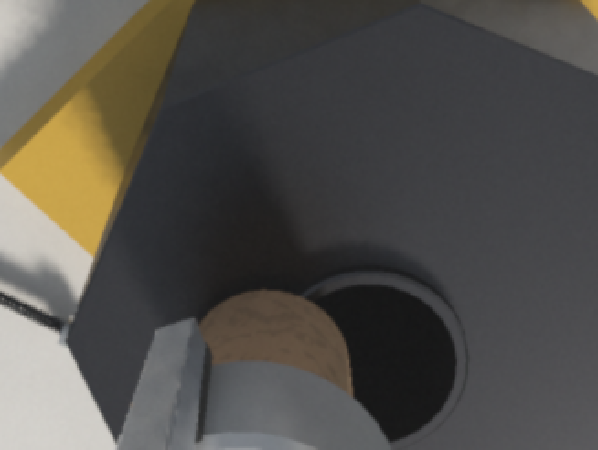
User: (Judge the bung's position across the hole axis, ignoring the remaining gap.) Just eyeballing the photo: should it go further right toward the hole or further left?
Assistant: It should go further right.

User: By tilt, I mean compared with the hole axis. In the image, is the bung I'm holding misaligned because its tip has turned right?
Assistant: Yes

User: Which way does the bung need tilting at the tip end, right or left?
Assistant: Left

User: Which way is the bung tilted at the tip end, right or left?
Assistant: Right

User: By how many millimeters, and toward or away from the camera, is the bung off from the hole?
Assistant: 0.8 mm toward the camera.
